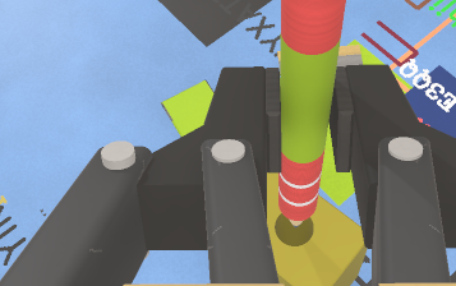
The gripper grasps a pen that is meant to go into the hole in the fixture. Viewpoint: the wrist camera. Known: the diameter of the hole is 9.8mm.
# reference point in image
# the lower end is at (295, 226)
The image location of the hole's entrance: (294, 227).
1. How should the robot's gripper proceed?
It's lined up and straight, so slide it straight in.
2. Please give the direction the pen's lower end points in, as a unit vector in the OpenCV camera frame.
[0.04, 0.54, 0.84]
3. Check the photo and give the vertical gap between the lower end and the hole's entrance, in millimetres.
0.4 mm
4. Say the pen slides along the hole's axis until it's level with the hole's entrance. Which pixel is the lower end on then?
(295, 226)
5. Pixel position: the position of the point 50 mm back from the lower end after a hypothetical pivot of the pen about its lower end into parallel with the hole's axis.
(301, 133)
